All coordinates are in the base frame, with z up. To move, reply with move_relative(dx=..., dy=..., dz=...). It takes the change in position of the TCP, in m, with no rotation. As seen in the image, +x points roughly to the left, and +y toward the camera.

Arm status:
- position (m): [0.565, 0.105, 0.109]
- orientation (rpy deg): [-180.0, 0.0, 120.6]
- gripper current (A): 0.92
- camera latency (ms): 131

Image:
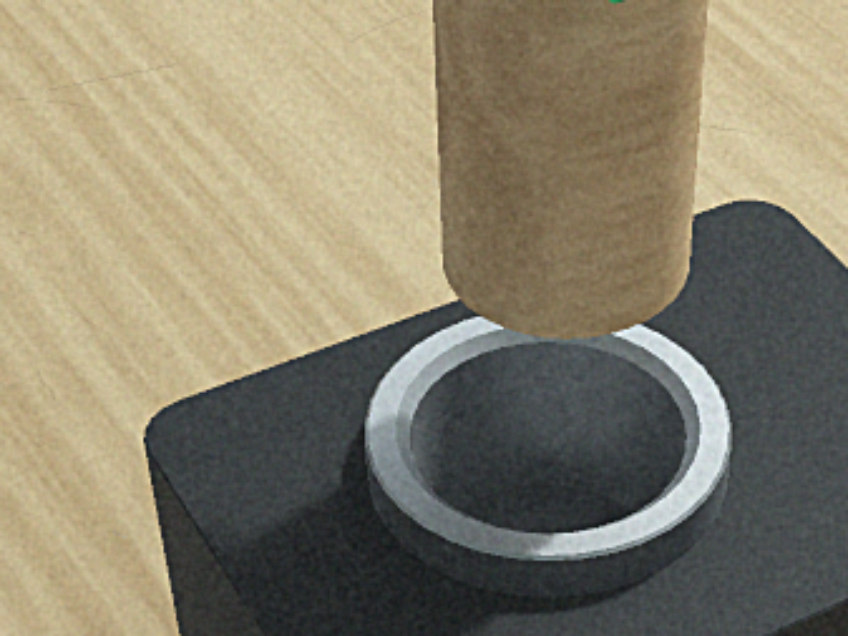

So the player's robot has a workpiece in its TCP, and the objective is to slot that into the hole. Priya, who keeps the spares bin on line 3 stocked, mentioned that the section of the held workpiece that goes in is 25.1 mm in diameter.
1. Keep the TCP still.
move_relative(dx=0.000, dy=0.000, dz=0.000)
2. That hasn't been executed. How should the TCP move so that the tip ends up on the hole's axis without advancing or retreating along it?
move_relative(dx=0.002, dy=0.001, dz=0.000)
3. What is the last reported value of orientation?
[-180.0, 0.0, 120.6]
